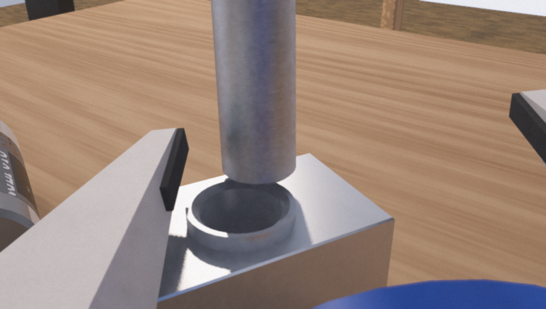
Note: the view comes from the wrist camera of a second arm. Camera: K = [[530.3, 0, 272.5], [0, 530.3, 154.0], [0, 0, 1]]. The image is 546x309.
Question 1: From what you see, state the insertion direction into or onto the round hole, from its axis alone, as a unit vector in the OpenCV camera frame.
[0.01, 0.88, 0.47]

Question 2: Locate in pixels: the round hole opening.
x=240, y=204

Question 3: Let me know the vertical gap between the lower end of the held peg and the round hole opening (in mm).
2.0 mm

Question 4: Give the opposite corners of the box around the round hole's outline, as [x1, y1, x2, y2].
[198, 182, 282, 228]

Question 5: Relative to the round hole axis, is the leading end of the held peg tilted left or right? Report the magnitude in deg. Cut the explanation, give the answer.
Right, 1°

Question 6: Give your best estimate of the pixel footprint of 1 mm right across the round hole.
3.6

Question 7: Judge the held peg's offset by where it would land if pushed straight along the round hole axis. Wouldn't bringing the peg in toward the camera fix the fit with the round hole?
Yes

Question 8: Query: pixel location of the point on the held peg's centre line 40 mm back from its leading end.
x=254, y=35

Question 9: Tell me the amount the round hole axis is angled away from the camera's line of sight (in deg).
57°

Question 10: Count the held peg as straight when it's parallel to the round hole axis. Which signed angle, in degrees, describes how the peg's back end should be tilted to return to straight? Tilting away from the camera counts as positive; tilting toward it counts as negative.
-3°

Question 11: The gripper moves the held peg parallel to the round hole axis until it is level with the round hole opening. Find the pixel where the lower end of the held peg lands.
x=259, y=175
